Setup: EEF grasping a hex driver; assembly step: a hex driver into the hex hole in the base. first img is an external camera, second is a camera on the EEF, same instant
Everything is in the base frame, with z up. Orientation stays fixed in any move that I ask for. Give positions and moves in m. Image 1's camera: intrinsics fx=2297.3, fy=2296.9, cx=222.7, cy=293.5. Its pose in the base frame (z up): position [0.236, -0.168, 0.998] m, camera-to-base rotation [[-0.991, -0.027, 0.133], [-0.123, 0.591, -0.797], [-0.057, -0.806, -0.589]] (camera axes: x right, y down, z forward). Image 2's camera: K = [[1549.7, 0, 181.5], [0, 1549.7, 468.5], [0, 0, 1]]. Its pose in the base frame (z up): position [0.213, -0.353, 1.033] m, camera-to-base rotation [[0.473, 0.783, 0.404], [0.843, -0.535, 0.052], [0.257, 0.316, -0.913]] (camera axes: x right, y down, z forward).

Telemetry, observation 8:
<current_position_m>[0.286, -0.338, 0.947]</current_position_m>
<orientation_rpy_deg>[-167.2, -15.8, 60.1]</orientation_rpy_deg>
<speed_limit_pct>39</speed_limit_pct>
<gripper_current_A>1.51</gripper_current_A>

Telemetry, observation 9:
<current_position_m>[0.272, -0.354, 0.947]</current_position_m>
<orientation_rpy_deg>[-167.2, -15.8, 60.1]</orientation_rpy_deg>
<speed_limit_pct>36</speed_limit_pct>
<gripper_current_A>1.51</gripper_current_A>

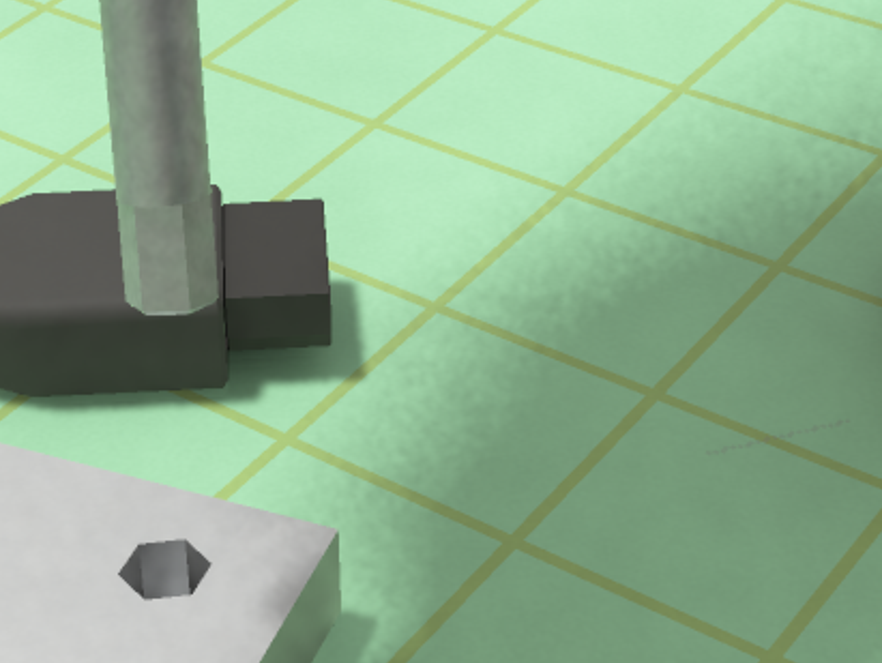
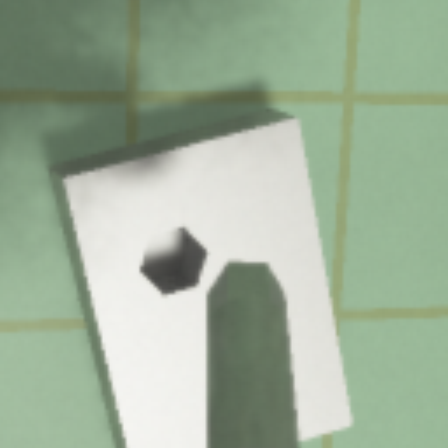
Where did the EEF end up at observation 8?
[0.286, -0.338, 0.947]

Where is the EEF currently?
[0.272, -0.354, 0.947]

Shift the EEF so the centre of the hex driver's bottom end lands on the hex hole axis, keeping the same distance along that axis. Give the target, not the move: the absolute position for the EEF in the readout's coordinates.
[0.275, -0.355, 0.947]
